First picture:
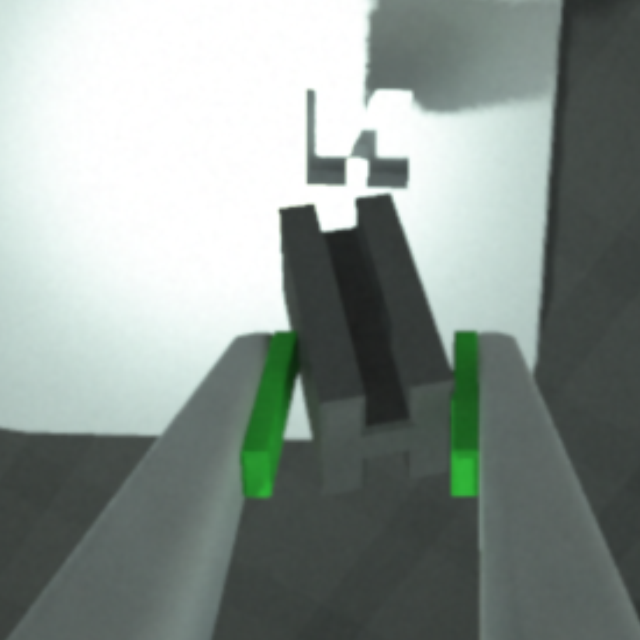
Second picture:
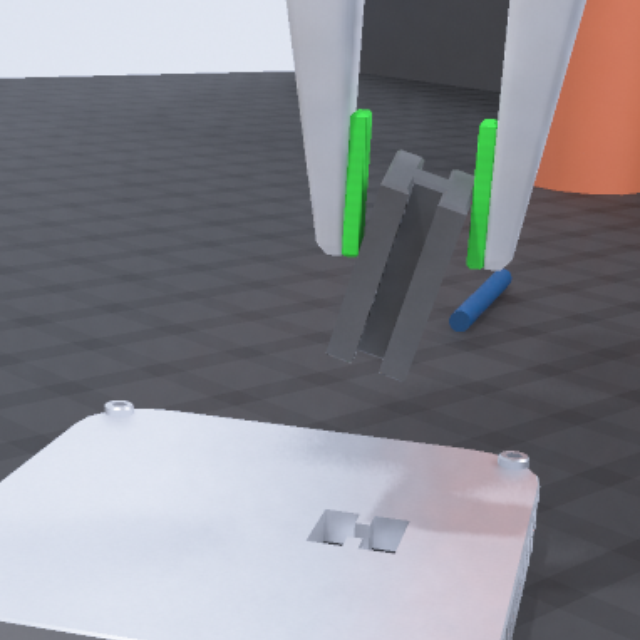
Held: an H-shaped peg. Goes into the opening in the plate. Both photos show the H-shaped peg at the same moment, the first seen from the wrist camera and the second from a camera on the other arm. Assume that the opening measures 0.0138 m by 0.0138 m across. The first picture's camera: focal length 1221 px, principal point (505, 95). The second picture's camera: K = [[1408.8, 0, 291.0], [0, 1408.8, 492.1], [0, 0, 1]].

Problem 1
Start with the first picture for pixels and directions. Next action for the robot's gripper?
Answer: Swing the H-shaped peg's back end 17.9° left and 11.3° towards the camera, pivoting on its leading end. Turn it 2.0° clockwise, as seen from its back end. Then slide it straight in.

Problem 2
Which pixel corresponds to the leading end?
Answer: (335, 239)

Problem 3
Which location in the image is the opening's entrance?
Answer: (357, 139)

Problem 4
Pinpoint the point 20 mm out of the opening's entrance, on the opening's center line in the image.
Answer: (342, 202)

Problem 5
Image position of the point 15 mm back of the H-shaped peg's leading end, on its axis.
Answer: (361, 337)

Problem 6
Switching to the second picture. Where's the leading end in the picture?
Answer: (372, 349)

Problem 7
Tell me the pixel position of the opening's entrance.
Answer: (358, 530)

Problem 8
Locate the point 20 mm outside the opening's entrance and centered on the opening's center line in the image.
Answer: (368, 408)

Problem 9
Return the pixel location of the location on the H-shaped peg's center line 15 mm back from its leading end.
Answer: (402, 263)

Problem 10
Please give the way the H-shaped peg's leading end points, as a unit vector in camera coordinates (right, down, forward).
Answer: [-0.25, 0.75, 0.61]

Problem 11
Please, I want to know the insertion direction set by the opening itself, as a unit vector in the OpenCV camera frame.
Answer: [-0.05, 0.93, 0.36]

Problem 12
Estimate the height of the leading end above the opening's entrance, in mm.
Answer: 29

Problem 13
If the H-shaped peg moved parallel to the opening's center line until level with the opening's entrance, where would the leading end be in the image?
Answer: (358, 531)

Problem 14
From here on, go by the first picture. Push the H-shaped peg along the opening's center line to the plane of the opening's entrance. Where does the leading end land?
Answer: (357, 142)
